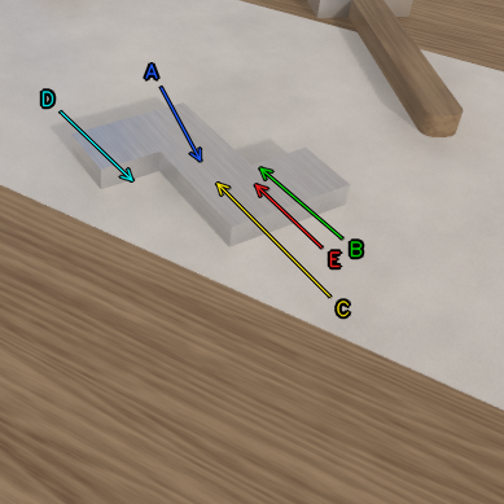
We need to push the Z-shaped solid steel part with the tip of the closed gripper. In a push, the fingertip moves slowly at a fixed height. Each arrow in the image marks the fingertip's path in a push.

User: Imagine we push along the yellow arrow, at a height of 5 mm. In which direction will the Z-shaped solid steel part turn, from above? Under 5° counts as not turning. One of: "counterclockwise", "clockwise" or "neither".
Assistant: neither
